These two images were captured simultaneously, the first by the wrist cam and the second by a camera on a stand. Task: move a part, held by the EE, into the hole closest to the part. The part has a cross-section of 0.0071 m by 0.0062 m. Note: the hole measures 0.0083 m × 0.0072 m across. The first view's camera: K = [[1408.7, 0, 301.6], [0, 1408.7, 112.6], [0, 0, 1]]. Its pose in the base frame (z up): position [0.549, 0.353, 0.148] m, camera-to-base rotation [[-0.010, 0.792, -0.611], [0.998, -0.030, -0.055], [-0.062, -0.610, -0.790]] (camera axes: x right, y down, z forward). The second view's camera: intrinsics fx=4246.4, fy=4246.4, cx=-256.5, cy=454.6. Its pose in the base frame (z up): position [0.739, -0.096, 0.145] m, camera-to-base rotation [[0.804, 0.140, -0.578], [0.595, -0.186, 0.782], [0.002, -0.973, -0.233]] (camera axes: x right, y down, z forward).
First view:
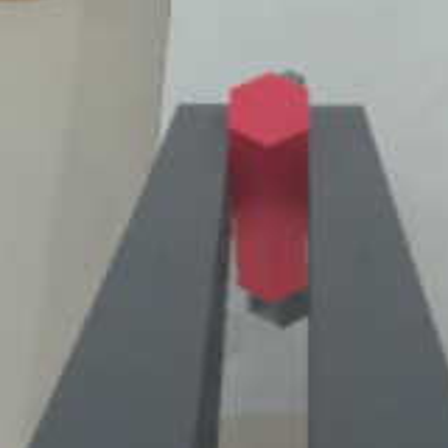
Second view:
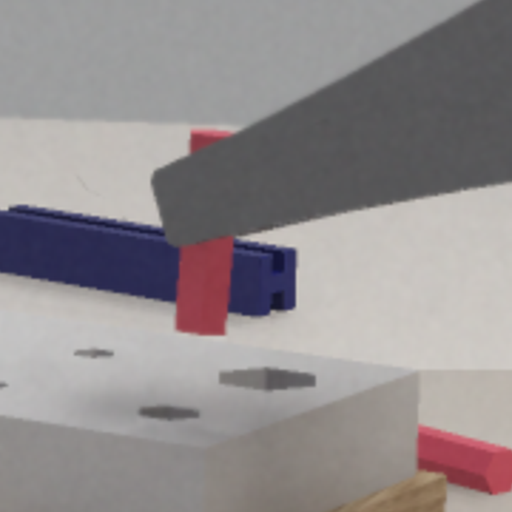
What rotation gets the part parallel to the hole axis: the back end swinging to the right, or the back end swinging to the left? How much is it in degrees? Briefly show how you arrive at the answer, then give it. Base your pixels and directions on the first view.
Bottom at (271, 268)
20 mm back along its center line: (270, 139)
If it were straight, that would be at (251, 135)
The difference has a component of 17.3 px to the right
At about 12.69 px/mm, that's 17.3 / 12.69 = 1.4 mm
Its back end leans asin(1.4 / 20) = 4° that way, so its bottom points to the left
=> 4 degrees left

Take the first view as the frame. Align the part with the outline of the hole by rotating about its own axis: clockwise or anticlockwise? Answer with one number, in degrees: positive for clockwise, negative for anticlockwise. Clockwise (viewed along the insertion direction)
0

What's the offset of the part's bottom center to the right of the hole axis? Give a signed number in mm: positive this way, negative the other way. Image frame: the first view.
-0.8

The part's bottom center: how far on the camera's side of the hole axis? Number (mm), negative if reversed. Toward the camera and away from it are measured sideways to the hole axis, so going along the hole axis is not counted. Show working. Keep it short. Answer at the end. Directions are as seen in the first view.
The first view: bottom at (271, 268), hole at (284, 289)
The second view: bottom at (200, 330), hole at (169, 412)
Let g be the gap along the axis, d the offset away from the first view's camera, and s the offset to the right in the first view
s ≈ -0.8 mm
In the first view it looks 2.1 mm out along the axis: 0.51 g + 0.86 d + 0.01 s = 2.1
In the second view it looks 10.0 mm out along the axis: 0.98 g + 0.08 d + 0.21 s = 10.0
Solving: g = 10.7 mm, d = -3.9 mm
=> +3.9
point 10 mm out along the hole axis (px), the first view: (276, 234)
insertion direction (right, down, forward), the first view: [0.06, 0.61, 0.79]
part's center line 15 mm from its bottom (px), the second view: (210, 208)
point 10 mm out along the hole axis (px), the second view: (171, 332)
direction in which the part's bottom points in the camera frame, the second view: [-0.06, 0.98, 0.19]
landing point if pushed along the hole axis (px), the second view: (197, 417)
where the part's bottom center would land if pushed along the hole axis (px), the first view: (280, 327)
